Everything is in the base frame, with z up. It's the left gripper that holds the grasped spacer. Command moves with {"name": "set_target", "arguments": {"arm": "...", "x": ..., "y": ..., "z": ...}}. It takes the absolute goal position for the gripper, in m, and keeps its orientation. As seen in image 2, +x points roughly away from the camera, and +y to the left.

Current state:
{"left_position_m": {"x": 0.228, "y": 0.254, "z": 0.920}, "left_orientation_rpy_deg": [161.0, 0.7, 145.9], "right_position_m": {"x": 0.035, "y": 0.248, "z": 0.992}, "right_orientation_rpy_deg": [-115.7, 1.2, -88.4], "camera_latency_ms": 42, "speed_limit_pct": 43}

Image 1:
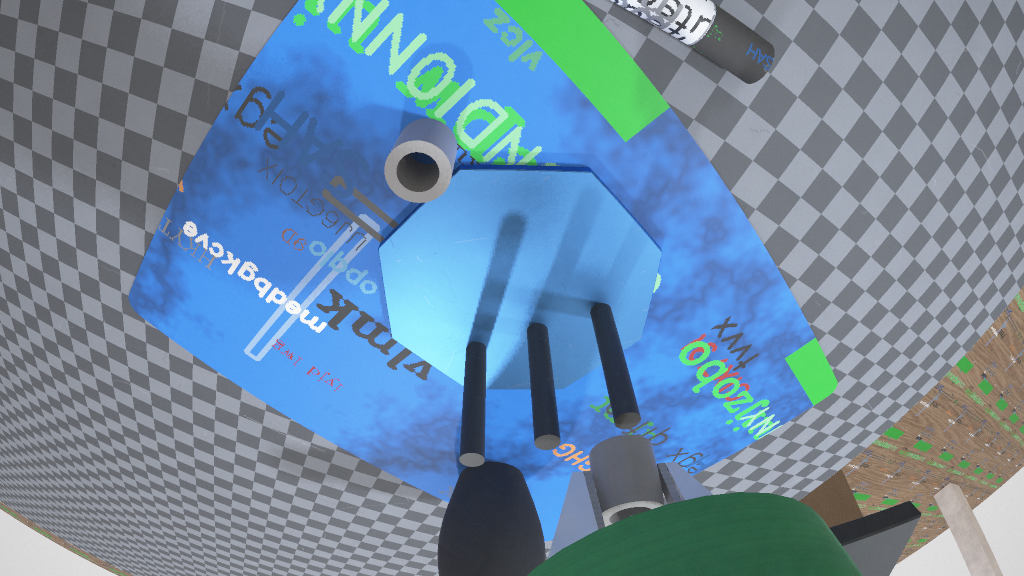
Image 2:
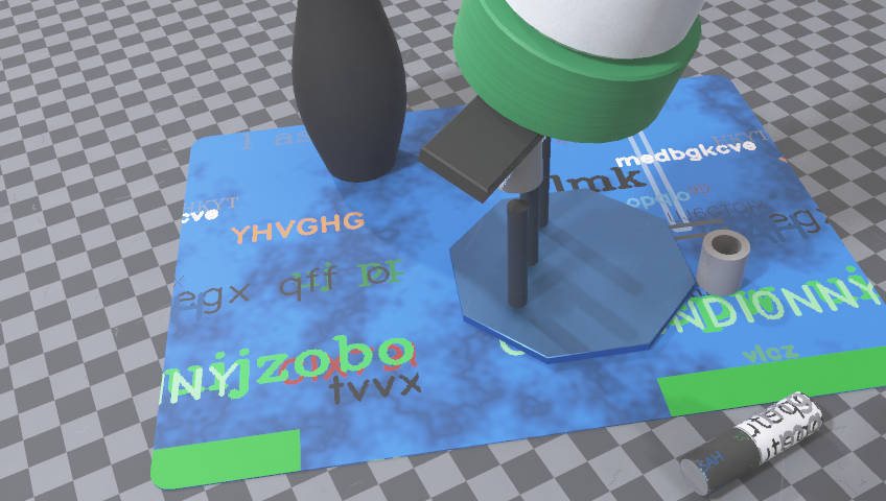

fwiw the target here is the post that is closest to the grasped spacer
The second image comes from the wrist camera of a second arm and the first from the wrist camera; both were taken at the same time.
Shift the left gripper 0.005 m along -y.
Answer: {"name": "set_target", "arguments": {"arm": "left", "x": 0.228, "y": 0.249, "z": 0.920}}

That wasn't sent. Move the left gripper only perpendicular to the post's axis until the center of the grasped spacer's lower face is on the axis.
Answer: {"name": "set_target", "arguments": {"arm": "left", "x": 0.224, "y": 0.254, "z": 0.920}}
